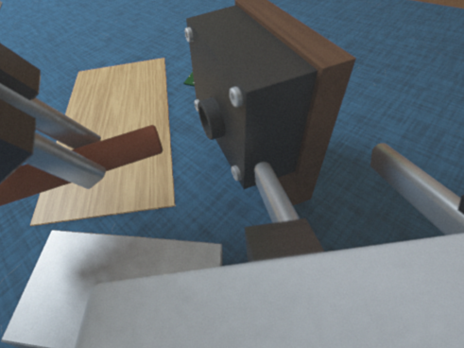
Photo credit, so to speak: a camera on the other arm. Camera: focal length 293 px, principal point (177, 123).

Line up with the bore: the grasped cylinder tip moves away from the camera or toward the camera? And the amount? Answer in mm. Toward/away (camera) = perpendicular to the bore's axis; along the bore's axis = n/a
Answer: Hard to tell from this view: probably between 4.0 mm toward and 6.0 mm away. A closer look or another angle would help.
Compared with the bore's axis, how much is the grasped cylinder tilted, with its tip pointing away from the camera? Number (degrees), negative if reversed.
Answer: 0
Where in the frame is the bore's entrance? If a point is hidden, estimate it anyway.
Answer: (204, 120)
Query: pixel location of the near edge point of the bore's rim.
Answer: (207, 119)
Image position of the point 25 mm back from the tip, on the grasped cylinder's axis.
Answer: (103, 156)
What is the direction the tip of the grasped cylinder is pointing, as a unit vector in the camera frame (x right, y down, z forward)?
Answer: [0.95, -0.30, 0.11]
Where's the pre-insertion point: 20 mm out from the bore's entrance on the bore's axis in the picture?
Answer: (162, 134)
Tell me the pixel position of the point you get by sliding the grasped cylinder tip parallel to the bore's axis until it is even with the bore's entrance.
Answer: (206, 123)
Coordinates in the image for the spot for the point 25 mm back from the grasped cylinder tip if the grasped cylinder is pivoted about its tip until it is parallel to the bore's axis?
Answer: (103, 155)
